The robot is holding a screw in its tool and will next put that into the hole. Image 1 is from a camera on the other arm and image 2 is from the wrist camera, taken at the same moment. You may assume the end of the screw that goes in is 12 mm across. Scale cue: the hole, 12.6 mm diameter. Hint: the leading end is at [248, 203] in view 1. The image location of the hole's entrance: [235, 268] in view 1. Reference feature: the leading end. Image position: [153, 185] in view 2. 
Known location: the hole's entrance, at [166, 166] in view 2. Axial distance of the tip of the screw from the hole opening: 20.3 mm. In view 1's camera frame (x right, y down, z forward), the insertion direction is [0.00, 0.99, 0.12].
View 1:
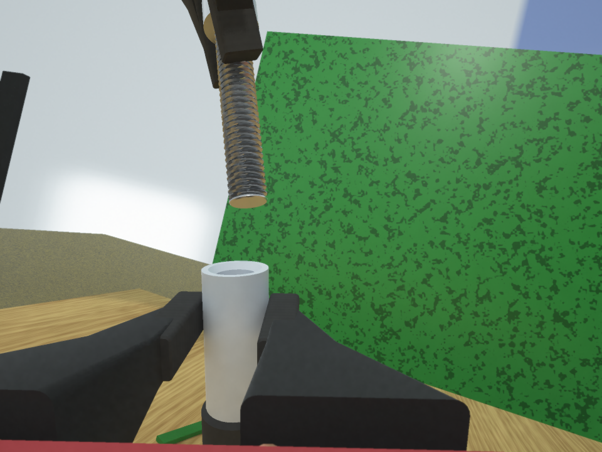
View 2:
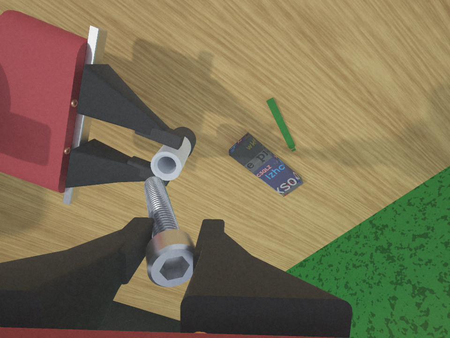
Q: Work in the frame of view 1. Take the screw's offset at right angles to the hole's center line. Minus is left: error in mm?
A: 4 mm
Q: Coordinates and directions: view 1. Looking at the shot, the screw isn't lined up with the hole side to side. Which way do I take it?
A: Left
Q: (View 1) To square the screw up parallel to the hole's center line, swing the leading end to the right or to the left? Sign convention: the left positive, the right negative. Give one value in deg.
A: 4
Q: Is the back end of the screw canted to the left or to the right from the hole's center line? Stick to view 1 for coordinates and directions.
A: Left
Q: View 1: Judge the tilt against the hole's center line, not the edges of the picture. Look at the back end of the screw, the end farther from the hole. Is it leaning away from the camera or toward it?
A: Away
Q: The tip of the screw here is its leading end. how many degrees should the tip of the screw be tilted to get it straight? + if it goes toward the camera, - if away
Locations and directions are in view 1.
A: -21°
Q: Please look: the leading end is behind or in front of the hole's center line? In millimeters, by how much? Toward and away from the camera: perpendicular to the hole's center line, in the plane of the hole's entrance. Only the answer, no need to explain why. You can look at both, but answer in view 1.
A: 2 mm in front
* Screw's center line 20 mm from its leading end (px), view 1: [242, 142]
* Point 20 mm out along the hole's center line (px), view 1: [234, 203]
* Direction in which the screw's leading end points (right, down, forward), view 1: [0.13, 0.97, -0.22]
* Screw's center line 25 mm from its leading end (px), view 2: [158, 204]
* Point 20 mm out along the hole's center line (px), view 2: [158, 178]
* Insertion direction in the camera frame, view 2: [0.02, -0.37, 0.93]
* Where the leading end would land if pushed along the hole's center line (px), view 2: [162, 171]
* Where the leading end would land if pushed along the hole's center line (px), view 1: [249, 269]
